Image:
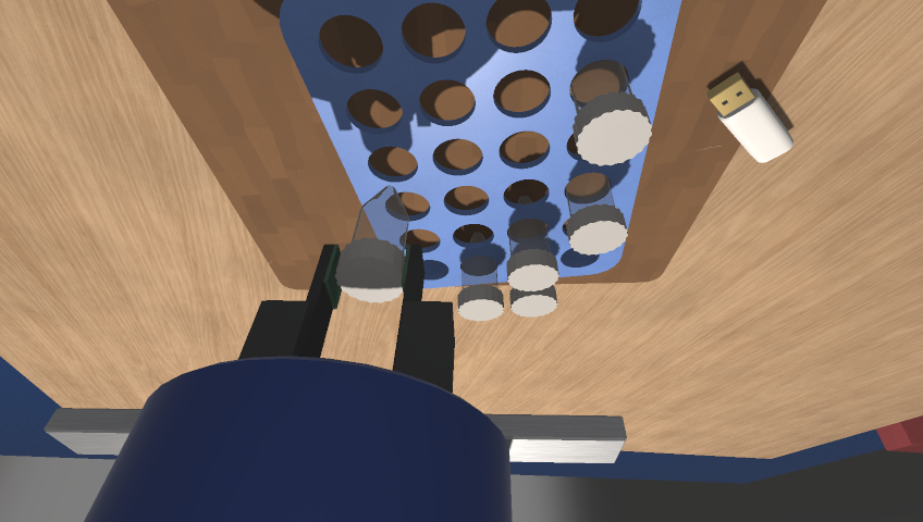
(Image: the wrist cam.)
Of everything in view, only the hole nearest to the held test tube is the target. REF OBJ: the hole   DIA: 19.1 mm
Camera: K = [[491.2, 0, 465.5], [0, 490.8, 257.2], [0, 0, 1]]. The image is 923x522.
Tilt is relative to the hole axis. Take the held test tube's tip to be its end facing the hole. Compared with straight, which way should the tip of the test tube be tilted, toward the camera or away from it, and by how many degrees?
Toward the camera, 9.2°

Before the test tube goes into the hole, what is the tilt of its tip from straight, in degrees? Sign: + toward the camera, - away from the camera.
-9.2°

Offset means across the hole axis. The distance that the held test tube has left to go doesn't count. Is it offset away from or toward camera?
Away

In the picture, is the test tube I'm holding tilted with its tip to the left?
No

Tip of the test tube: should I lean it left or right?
Left.

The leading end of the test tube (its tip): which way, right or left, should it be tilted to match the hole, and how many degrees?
Left, 4.3°
